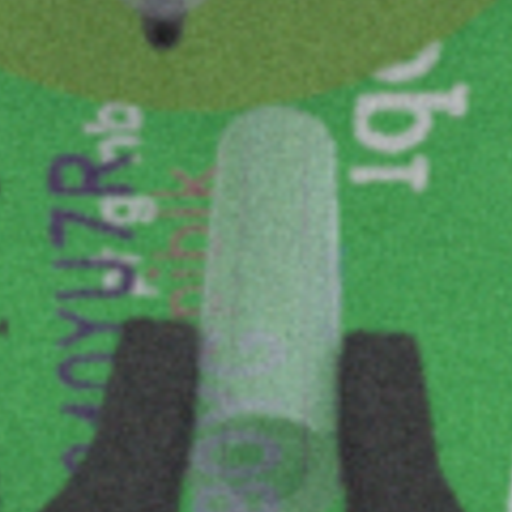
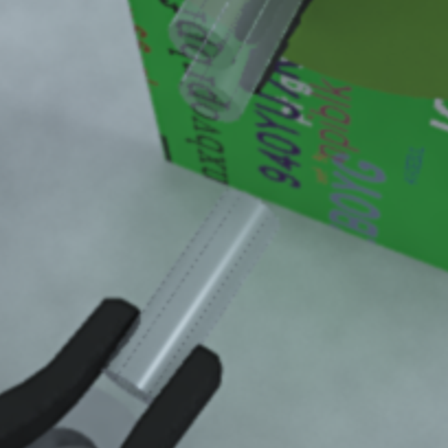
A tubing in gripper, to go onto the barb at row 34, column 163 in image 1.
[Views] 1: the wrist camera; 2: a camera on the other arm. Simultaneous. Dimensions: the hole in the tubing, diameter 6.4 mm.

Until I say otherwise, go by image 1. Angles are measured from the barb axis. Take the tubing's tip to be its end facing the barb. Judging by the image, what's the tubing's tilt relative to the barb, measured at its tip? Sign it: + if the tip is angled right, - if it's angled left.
6°
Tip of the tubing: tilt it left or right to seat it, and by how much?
Left by 6°
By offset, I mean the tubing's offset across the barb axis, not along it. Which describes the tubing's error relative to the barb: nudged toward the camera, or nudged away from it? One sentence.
It's nudged away from the camera.
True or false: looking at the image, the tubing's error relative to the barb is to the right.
True
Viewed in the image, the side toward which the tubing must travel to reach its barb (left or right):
Left
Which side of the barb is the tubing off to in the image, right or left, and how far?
Right, 11.4 mm
